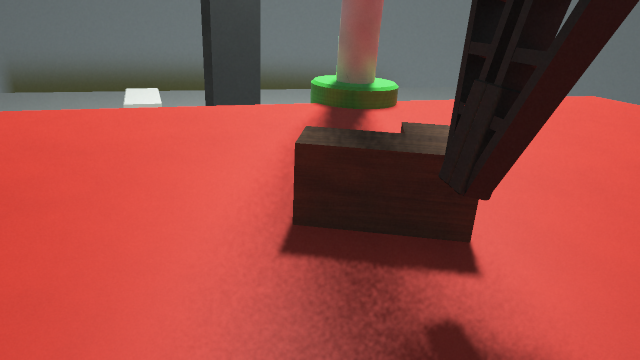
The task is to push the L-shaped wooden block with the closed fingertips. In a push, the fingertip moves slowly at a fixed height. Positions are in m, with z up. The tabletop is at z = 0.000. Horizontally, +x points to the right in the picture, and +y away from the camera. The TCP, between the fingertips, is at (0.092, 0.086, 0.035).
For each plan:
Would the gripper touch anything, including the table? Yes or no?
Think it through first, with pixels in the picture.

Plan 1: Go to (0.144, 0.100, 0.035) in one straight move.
Path of the gripper's tip: (462, 188) to (606, 179)
Height above the table: 0.035 m to 0.035 m
Nothing is in the way.
Answer: No
